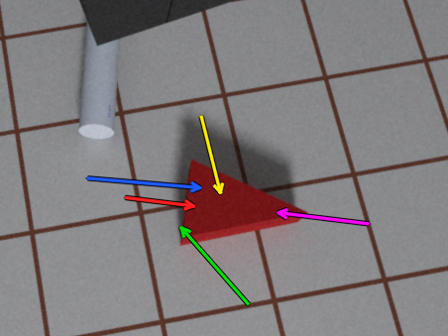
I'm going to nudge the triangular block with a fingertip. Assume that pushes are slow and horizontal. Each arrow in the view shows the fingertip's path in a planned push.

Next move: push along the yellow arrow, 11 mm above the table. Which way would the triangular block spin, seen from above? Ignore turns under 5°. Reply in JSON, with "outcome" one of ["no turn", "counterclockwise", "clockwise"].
{"outcome": "counterclockwise"}
